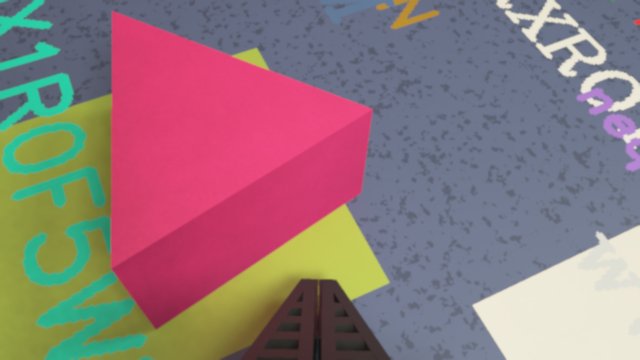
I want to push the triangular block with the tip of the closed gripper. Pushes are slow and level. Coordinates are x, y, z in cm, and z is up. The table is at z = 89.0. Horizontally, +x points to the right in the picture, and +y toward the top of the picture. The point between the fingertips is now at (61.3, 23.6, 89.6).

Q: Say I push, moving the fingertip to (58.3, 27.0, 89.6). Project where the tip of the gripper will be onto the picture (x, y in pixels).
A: (224, 193)

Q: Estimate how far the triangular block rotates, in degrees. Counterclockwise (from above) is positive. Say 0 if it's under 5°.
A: 0
